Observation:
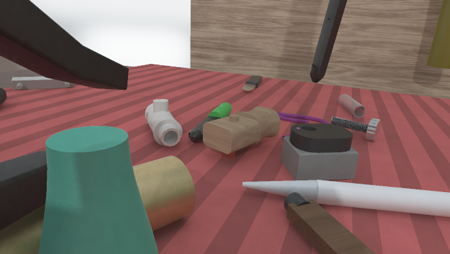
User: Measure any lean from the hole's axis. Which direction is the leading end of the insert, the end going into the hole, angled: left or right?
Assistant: left
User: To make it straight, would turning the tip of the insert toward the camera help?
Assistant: Yes
